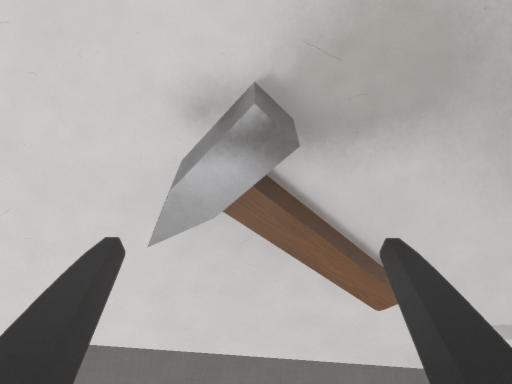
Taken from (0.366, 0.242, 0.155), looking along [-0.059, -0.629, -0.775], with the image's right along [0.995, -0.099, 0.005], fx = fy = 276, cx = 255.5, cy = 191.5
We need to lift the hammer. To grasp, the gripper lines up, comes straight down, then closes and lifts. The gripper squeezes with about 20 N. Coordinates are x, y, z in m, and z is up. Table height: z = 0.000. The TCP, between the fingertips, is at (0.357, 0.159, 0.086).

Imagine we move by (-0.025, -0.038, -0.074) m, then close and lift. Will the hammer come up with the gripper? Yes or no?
No

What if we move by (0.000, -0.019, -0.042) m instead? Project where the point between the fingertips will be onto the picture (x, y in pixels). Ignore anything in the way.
(256, 206)

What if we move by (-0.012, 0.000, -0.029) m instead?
(228, 197)

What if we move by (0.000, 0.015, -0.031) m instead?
(249, 167)

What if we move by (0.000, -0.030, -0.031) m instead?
(259, 236)
